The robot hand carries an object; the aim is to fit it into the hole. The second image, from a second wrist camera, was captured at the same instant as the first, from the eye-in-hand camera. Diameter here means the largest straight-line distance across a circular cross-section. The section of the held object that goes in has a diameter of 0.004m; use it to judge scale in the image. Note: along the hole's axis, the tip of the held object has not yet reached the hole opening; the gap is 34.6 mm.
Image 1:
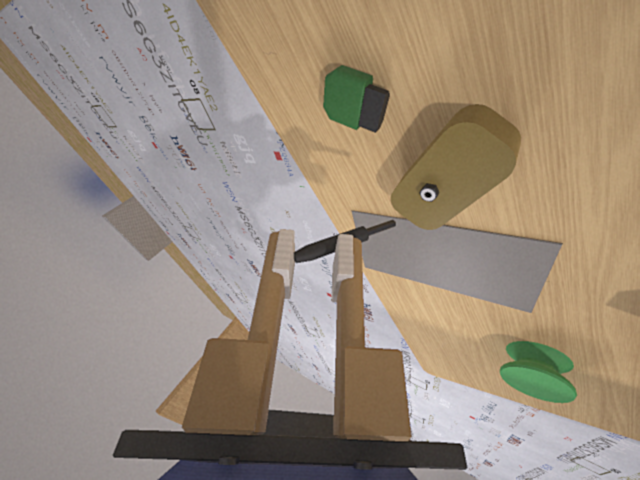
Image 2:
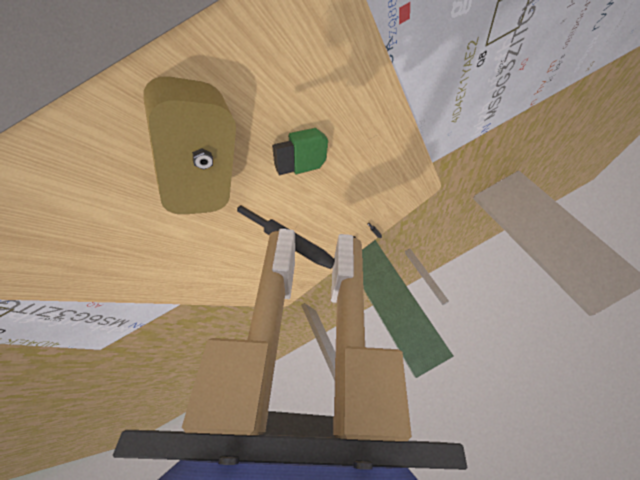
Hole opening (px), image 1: (428,194)
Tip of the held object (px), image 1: (394,222)
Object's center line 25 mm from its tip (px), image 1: (351,237)
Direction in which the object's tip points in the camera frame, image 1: [0.88, -0.31, 0.36]
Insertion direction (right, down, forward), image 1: [0.50, -0.67, 0.55]
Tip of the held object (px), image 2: (238,208)
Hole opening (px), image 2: (203,162)
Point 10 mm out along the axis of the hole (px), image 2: (208,174)
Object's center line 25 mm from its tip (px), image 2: (280,233)
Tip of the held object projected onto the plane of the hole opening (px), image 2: (221,163)
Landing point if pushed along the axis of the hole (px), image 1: (416,185)
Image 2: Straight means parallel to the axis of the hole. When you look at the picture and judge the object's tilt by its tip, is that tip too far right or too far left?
The tip is too far left.
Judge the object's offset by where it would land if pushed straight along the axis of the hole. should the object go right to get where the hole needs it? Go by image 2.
no
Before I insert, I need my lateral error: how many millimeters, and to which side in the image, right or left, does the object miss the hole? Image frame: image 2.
8 mm, right
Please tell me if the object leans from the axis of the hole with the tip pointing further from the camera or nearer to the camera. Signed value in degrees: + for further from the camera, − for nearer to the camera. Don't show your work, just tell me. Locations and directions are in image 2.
-2
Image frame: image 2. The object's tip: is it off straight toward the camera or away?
Toward, by 2°.
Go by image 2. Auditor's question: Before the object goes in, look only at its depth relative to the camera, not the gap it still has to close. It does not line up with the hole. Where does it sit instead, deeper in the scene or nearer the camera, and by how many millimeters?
Deeper in the scene, 3 mm
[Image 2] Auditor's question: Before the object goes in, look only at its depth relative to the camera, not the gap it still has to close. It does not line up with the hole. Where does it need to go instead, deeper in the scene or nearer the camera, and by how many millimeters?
Nearer the camera, 3 mm
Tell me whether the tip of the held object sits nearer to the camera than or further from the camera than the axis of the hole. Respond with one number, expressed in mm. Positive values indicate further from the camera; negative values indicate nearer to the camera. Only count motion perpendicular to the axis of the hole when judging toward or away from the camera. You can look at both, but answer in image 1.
-3
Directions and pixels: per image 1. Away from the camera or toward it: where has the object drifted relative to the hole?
Toward it
